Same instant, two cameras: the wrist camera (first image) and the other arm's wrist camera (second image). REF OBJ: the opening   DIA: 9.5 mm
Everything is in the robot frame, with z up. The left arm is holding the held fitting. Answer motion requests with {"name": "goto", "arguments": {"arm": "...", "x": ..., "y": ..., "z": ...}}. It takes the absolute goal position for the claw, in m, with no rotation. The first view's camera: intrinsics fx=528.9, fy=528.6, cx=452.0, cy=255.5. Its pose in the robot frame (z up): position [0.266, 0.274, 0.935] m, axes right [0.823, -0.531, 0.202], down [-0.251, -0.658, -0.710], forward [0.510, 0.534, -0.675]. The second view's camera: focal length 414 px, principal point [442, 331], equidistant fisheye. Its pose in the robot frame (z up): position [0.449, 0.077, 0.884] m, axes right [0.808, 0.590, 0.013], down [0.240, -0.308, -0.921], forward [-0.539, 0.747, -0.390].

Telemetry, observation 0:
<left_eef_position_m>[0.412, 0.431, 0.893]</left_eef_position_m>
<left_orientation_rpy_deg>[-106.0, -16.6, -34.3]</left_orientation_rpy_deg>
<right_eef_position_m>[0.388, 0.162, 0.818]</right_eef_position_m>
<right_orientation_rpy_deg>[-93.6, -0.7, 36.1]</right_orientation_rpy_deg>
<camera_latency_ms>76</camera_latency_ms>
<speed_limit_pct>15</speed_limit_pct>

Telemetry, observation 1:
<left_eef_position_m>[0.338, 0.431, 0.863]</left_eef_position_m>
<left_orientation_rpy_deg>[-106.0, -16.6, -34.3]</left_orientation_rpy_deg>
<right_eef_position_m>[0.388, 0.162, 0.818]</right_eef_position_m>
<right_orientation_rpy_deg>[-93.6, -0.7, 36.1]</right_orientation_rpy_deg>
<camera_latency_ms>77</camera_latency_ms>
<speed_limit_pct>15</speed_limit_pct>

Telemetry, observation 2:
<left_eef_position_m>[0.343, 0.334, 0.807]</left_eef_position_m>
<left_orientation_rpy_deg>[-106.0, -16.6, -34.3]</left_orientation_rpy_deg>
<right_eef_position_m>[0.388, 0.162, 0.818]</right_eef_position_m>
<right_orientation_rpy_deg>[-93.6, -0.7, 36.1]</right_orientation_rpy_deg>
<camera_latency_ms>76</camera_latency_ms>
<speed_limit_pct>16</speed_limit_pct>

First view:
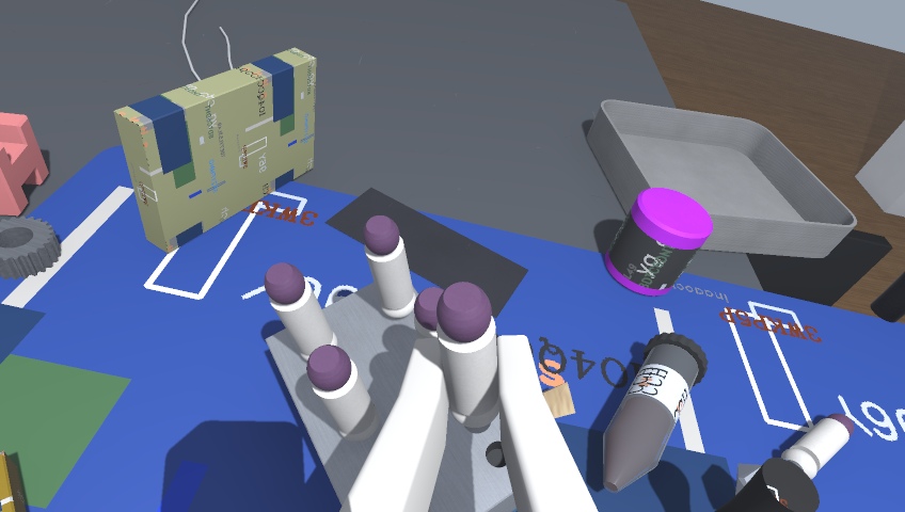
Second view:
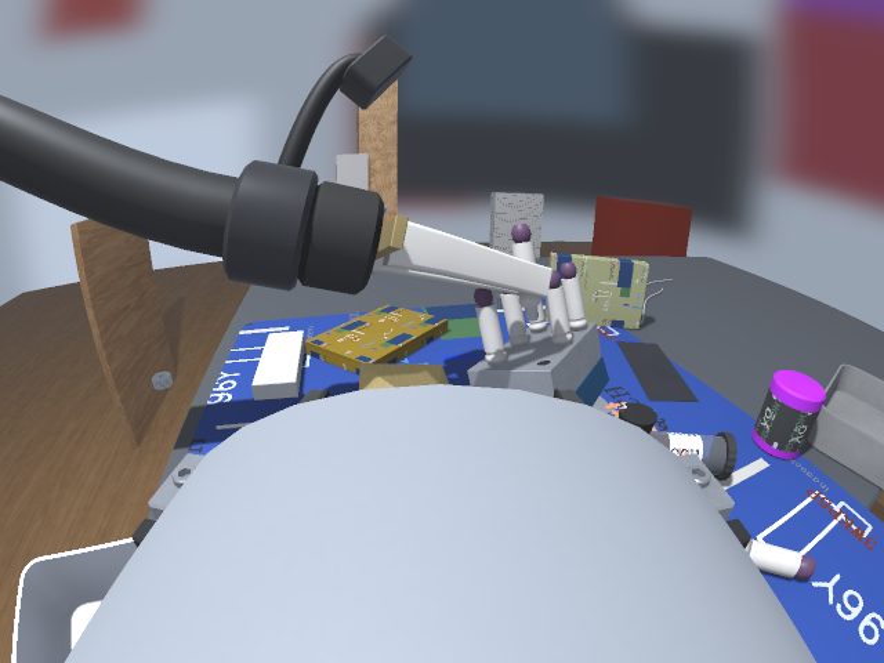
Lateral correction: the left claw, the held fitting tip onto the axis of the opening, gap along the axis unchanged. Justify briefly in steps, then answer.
Now at [0.343, 0.334, 0.807]
Move by [0.005, -0.005, 0.002]
x: 0.343 + 0.005 = 0.348
y: 0.334 - 0.005 = 0.329
z: 0.807 + 0.002 = 0.809
So: {"name": "goto", "arguments": {"arm": "left", "x": 0.348, "y": 0.329, "z": 0.809}}
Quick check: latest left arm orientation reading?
[-106.0, -16.6, -34.3]
